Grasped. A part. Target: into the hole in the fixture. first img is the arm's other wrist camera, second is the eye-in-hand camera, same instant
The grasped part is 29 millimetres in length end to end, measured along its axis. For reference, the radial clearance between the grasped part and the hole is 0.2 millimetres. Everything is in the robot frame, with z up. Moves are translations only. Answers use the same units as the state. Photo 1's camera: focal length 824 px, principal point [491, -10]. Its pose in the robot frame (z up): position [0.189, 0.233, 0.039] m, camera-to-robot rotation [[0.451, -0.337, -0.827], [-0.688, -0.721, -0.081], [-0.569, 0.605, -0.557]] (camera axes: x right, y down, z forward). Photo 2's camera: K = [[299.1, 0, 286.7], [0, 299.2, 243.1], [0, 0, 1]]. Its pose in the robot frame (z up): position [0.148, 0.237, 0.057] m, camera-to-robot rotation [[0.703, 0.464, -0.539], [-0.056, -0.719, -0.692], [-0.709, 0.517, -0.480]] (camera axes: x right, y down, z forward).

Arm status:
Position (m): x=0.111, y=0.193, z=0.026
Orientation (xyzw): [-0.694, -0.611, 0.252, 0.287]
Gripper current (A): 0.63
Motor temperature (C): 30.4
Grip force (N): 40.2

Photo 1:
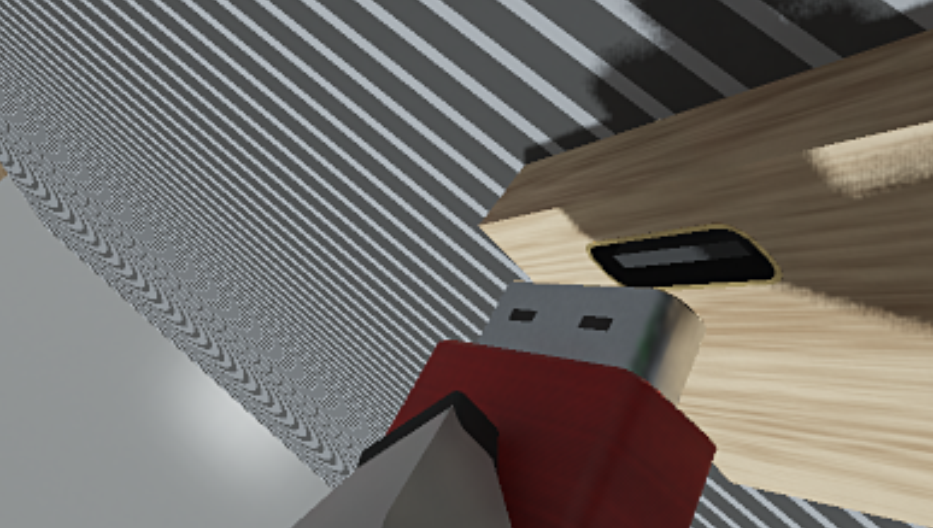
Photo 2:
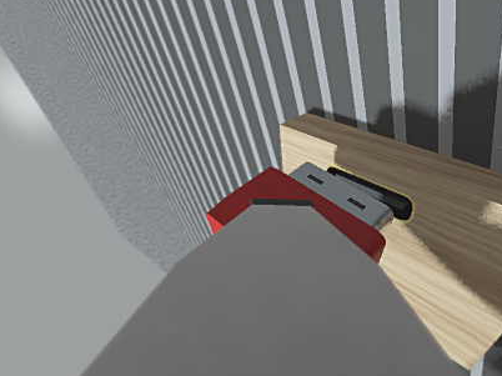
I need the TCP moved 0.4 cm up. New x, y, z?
x=0.111, y=0.193, z=0.030
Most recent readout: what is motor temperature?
30.4 C
